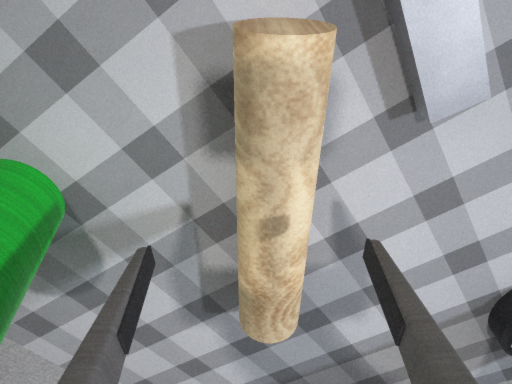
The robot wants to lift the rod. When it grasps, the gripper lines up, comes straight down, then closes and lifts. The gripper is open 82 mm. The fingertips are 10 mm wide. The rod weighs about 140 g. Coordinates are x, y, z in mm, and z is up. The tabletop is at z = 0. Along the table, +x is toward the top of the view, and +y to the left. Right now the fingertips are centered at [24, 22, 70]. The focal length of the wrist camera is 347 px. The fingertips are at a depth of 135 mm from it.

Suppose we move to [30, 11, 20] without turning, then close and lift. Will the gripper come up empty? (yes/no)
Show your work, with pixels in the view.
Open fingertips: [196, 175] and [360, 169]
Their height above the table: 20 mm
Way in: clear.
The fingers overlap it by 21 mm from their tips.
Width at the pads: 40 mm
Once gripped, the pads press on it about 5° from head-on.
Weight: about 140 g
Center of mass: [274, 210], 24 mm horizontally from the middle of where it's gripped
The pads can hold that.
Answer: no

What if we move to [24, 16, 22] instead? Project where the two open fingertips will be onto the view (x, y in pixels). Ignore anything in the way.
[187, 186] and [350, 180]

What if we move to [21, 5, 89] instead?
[191, 300] and [427, 292]
